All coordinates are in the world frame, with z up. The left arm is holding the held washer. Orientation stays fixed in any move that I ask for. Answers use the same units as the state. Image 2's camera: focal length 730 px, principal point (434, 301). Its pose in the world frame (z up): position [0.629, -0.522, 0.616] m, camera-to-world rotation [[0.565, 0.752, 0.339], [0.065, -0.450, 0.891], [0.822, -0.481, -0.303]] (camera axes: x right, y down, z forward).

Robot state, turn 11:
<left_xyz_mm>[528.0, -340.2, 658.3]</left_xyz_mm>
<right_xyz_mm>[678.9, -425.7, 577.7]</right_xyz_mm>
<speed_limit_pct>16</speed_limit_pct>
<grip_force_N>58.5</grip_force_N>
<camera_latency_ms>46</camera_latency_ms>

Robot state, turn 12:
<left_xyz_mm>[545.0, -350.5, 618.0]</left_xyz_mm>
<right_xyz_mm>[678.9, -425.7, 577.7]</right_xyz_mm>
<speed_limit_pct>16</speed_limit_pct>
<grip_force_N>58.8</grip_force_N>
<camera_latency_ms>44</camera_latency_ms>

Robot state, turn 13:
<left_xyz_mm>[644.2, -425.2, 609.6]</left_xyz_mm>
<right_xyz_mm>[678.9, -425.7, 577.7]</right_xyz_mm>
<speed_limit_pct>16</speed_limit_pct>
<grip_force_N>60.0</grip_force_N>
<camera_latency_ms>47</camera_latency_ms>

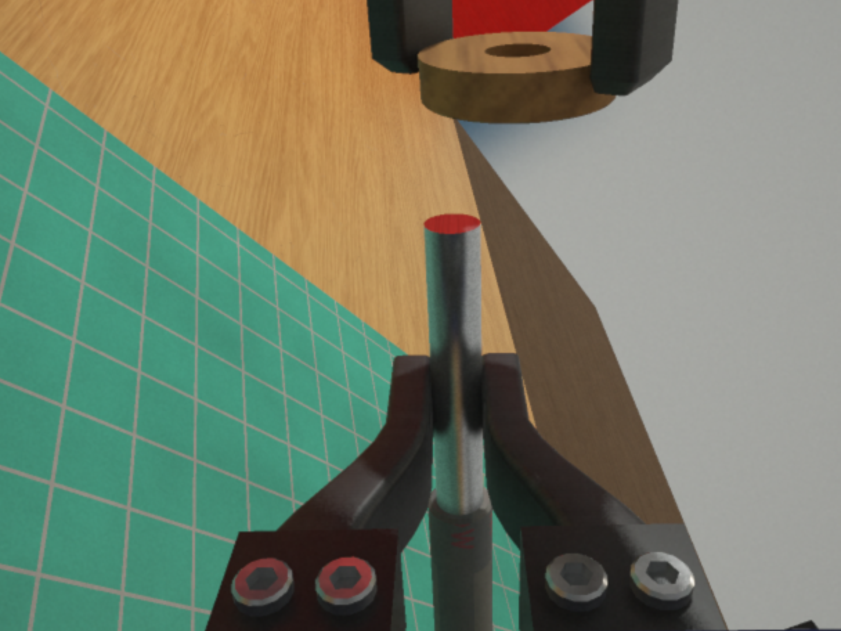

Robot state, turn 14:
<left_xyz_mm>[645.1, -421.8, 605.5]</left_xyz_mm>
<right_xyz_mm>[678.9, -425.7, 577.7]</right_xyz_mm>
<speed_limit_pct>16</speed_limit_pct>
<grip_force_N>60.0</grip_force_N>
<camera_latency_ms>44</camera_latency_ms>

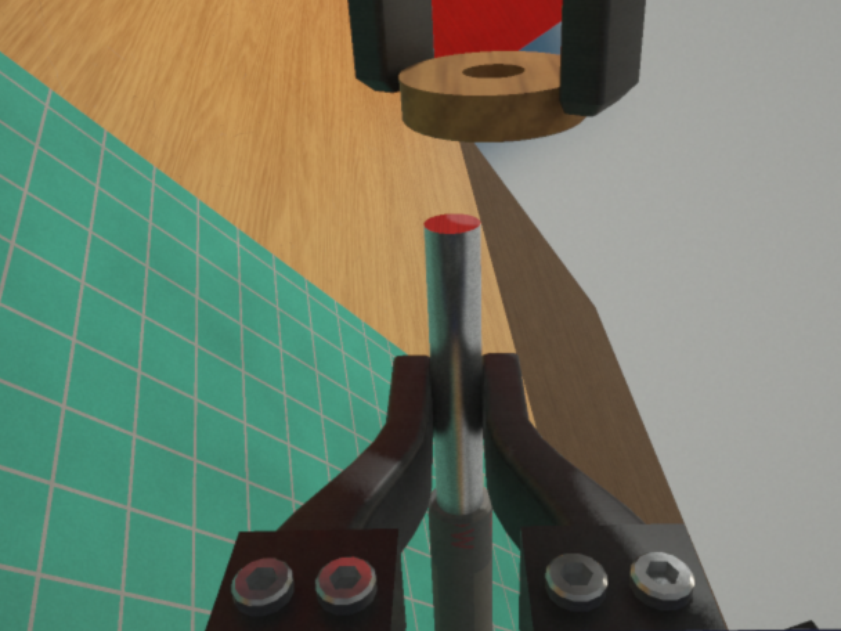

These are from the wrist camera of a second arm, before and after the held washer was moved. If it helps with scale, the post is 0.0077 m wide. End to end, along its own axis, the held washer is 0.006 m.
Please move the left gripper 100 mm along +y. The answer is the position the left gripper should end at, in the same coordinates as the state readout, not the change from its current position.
[645.1, -321.8, 605.5]

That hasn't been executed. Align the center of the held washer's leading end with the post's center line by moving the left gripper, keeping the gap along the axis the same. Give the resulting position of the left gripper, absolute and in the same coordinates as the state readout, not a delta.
[642.1, -431.1, 600.7]

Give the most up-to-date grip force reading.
60.0 N
